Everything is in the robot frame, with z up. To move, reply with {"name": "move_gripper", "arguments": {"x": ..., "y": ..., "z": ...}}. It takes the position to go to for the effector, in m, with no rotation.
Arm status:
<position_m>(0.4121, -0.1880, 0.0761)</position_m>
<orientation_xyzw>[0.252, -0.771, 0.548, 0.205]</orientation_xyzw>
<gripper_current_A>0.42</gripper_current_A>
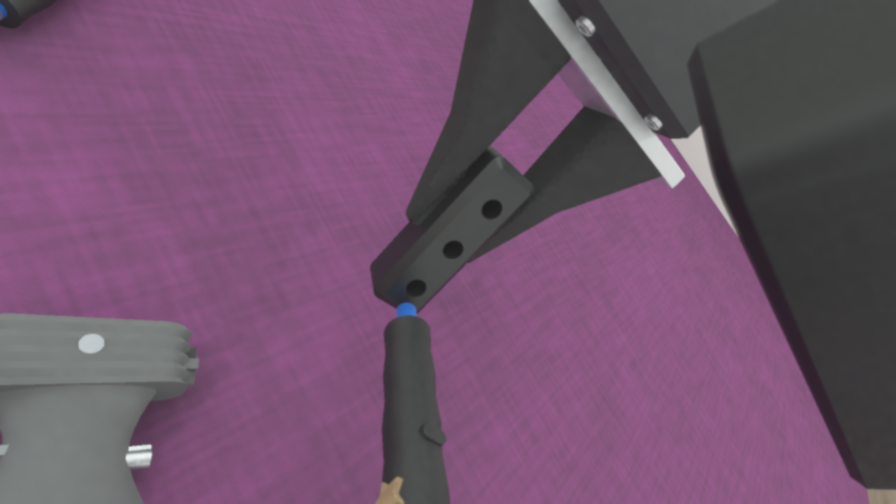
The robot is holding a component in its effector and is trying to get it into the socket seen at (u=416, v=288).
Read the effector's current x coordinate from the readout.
0.4121 m
